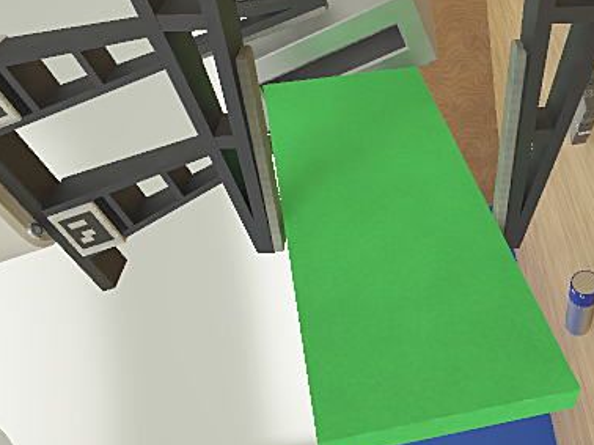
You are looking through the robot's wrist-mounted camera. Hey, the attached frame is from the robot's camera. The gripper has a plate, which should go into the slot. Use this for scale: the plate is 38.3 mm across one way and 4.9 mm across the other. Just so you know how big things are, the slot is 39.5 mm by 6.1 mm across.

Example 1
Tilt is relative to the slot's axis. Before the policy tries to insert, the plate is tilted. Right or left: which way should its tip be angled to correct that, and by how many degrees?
Right, 12.5 degrees
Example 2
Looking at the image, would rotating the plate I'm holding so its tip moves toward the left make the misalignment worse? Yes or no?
Yes
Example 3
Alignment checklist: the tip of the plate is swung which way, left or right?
left
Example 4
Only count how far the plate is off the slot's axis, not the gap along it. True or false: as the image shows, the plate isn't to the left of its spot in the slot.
True
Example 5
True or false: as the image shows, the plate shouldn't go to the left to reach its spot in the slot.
False
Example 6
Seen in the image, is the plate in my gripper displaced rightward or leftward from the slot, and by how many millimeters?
Rightward, 3.3 mm
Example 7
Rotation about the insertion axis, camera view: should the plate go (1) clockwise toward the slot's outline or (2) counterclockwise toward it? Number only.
2
